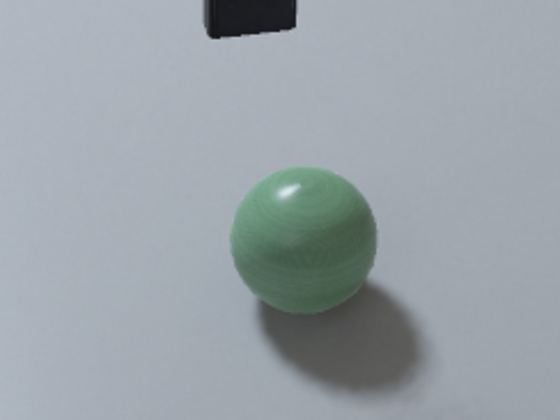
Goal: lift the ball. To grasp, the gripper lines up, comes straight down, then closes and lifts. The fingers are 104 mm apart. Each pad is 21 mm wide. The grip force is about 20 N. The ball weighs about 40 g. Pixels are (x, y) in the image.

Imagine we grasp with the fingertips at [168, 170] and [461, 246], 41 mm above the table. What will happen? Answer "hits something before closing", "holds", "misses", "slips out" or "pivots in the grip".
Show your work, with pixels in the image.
Way in: clear.
The fingers overlap it by 9 mm from their tips.
They meet a corner or a slope.
That's too steep for friction to hold.
Answer: slips out
